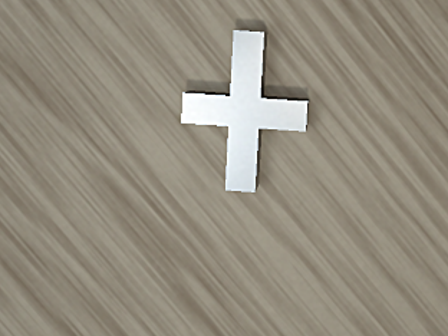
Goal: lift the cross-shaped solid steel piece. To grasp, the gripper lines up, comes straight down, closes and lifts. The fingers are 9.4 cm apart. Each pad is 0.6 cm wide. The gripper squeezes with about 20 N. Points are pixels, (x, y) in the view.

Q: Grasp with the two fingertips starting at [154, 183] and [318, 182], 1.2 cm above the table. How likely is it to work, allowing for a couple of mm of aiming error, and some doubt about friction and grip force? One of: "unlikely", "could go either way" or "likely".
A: could go either way
